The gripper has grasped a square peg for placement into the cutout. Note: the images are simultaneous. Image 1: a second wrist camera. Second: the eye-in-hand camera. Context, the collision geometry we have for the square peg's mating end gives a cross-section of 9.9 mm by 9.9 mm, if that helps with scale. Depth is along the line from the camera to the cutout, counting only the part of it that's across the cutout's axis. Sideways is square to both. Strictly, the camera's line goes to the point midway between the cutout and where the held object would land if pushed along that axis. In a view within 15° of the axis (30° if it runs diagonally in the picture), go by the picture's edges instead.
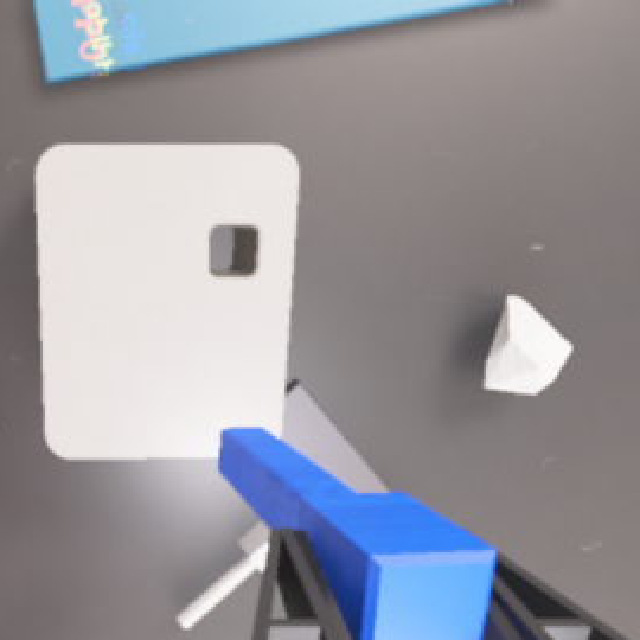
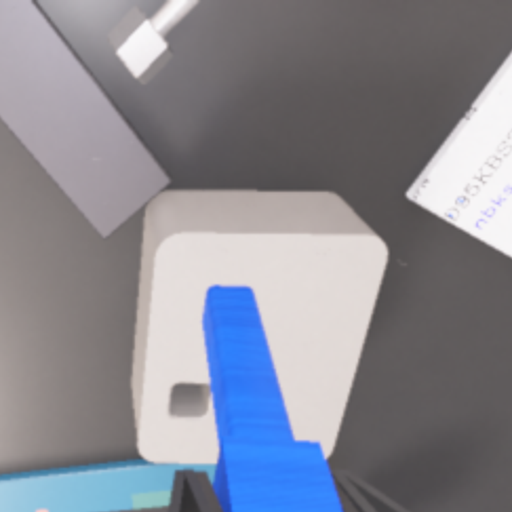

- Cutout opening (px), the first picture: (233, 251)
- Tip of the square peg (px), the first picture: (242, 451)
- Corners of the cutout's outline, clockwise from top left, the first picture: (209, 224), (259, 224), (257, 277), (208, 277)
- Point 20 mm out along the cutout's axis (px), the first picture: (251, 253)
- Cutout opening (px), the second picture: (190, 401)
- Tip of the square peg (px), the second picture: (227, 307)
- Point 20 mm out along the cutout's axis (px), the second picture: (199, 442)
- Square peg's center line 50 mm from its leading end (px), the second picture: (255, 446)
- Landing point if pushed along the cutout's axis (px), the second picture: (211, 265)
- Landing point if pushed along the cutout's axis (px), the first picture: (223, 424)
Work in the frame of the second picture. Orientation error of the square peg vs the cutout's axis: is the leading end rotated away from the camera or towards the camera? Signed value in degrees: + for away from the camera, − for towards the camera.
-1
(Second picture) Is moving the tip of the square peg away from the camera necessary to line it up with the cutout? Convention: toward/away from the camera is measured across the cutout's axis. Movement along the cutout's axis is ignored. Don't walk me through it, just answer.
Yes
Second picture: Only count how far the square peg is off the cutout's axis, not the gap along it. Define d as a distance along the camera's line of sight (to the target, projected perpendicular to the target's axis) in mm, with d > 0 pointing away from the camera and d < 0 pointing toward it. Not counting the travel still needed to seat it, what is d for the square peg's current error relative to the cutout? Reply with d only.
-34
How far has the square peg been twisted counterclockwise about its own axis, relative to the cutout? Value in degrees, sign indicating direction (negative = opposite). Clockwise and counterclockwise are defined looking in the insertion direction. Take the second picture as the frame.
0
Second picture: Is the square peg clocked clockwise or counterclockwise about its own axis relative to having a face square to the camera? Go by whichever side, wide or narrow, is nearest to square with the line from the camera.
Clockwise
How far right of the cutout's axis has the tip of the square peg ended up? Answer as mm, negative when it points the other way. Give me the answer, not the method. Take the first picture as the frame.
-1
